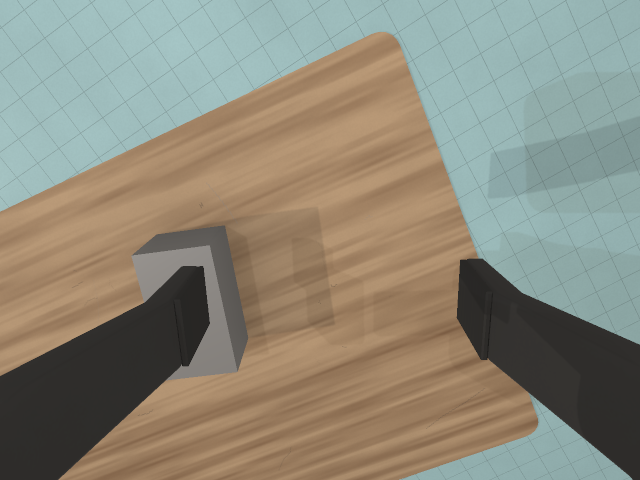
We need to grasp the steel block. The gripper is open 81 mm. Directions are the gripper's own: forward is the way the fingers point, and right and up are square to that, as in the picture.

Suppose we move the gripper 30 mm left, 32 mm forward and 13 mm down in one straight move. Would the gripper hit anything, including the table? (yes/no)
no

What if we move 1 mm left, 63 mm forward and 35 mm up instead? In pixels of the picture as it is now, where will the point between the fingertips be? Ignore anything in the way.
(325, 158)

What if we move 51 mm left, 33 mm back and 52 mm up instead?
(103, 146)

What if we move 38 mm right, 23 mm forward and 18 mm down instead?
(432, 308)

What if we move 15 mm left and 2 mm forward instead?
(285, 290)

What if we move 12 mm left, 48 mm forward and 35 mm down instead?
(306, 322)

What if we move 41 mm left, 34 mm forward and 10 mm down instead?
(229, 284)

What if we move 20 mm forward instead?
(331, 270)

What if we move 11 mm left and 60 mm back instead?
(279, 414)
